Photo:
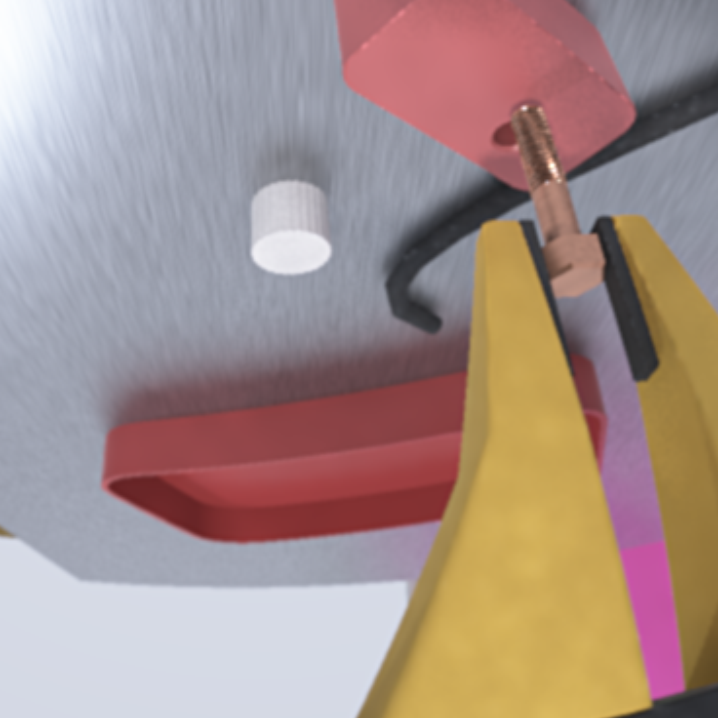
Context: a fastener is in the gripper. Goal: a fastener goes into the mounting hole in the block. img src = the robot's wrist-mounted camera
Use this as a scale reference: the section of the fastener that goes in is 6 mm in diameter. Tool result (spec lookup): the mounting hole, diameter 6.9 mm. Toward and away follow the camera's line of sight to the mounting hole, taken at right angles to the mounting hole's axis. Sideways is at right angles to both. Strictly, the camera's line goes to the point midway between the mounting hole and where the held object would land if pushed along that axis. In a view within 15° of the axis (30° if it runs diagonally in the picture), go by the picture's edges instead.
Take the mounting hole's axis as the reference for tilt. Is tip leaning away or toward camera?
toward
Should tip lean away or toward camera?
away
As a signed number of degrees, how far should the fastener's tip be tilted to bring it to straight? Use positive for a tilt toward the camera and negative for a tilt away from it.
-3°
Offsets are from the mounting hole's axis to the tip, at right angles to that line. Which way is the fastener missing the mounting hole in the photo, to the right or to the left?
It's missing it to the right.
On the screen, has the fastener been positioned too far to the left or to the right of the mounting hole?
It has been positioned too far to the right.
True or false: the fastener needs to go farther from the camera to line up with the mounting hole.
True
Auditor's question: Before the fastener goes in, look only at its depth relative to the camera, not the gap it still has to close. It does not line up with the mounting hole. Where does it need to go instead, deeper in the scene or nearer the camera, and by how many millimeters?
Deeper in the scene, 7 mm
